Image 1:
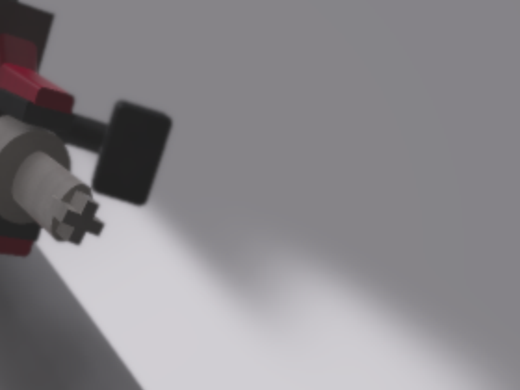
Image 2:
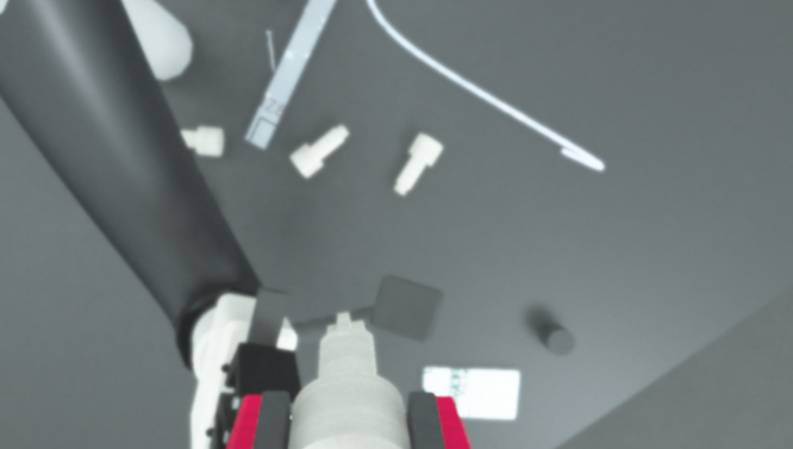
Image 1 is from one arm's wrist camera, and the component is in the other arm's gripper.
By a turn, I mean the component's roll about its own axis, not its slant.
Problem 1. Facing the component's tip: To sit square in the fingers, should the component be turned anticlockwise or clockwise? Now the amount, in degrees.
Anticlockwise, 10°
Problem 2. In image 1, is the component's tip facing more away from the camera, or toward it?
Toward
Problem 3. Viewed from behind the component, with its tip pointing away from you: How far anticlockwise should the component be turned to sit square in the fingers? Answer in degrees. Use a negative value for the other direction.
-10
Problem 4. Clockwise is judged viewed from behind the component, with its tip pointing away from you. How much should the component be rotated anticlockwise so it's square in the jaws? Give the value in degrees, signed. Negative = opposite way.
-10
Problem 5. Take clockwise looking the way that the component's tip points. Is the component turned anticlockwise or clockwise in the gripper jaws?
Anticlockwise
